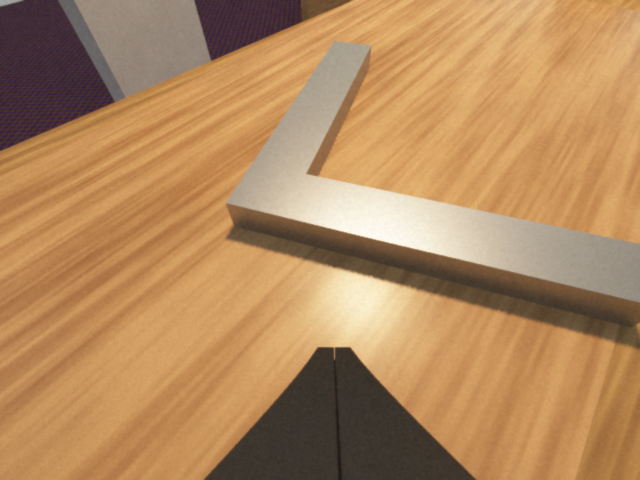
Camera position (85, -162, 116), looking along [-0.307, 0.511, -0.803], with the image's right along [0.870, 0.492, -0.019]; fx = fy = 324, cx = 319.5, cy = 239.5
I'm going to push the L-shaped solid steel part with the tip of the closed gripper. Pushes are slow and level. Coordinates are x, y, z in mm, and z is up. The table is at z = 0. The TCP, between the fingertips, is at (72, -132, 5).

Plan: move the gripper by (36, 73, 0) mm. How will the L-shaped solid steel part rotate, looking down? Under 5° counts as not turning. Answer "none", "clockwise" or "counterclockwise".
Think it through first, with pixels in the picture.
The push goes from (333, 359) to (494, 246).
In the picture, it goes mostly right.
The center of mass is at (365, 164).
The push's line passes below the center of mass.
Pushing right, below the center of mass, turns it counterclockwise.
Answer: counterclockwise

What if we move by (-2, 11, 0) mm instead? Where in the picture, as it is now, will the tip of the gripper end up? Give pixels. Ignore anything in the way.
(344, 328)

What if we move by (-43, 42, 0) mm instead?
(291, 225)
